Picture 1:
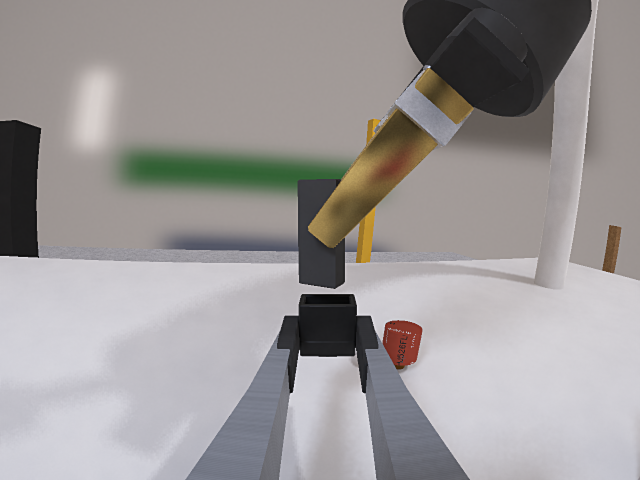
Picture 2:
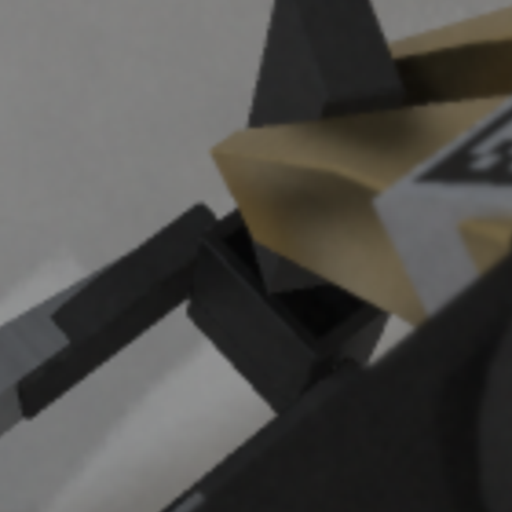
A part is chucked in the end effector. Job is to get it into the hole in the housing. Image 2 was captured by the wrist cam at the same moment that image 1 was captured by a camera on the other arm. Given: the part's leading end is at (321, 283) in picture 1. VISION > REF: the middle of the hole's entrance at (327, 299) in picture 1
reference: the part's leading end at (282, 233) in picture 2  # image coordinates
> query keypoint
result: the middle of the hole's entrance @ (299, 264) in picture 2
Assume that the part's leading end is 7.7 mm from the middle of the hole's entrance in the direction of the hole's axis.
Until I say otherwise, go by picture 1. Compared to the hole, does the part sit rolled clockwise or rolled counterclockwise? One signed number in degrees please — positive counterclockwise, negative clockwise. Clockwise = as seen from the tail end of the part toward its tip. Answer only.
-27
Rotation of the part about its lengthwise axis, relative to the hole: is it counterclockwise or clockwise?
clockwise
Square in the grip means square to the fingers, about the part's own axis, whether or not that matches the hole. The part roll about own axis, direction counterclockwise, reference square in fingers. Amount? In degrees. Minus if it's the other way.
-27
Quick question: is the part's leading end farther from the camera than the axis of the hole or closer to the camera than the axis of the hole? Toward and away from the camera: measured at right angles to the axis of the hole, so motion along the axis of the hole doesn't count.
closer
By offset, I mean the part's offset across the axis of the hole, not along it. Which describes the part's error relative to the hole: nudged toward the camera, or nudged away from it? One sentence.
It's nudged toward the camera.
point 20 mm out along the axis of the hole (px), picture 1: (327, 253)
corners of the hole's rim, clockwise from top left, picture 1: (306, 295), (348, 295), (350, 303), (304, 303)
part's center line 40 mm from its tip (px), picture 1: (321, 186)
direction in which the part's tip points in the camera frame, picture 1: [0.00, 0.99, 0.14]
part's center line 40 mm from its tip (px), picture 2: (337, 44)
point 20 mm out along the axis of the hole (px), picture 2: (324, 186)
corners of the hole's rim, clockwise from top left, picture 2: (223, 237), (281, 195), (376, 292), (319, 337)
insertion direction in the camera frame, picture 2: [-0.06, 0.55, 0.83]
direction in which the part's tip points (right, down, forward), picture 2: [-0.06, 0.55, 0.83]
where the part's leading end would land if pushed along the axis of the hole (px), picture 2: (274, 261)
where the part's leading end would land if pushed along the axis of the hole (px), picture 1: (321, 301)
